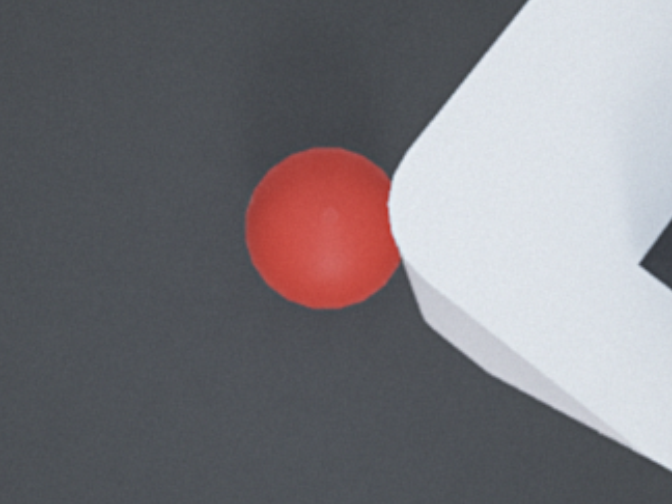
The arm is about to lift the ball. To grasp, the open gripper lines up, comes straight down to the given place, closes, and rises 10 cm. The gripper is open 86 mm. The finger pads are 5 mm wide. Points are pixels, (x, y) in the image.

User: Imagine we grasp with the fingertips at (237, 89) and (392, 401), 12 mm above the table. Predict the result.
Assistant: It's held firmly, and lifts cleanly.
